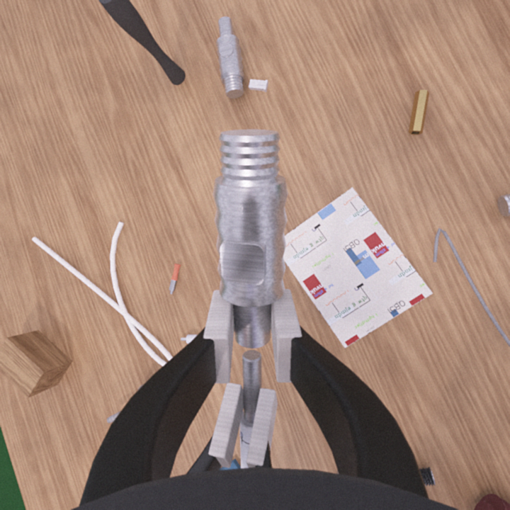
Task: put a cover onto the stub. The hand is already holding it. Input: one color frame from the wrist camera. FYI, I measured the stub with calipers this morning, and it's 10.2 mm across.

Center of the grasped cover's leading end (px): x=252, y=336
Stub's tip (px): x=251, y=354
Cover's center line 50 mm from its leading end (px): x=251, y=230
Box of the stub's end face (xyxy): [243, 349, 260, 359]
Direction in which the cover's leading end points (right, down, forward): [0.01, 0.90, 0.44]
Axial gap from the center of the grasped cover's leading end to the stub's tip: 25.7 mm
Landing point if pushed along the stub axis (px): x=253, y=383
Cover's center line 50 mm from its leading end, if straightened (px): x=251, y=225
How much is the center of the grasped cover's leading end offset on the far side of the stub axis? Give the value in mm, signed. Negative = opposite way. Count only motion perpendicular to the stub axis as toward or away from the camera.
-22.0
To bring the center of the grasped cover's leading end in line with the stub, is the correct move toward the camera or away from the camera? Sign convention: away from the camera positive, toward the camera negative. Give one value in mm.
22.0
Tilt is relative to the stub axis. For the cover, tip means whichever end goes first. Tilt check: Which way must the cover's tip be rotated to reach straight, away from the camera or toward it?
The tip must be rotated 6° toward the camera.
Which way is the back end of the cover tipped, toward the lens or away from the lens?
Toward the lens
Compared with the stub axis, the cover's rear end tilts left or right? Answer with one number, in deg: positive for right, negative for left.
0
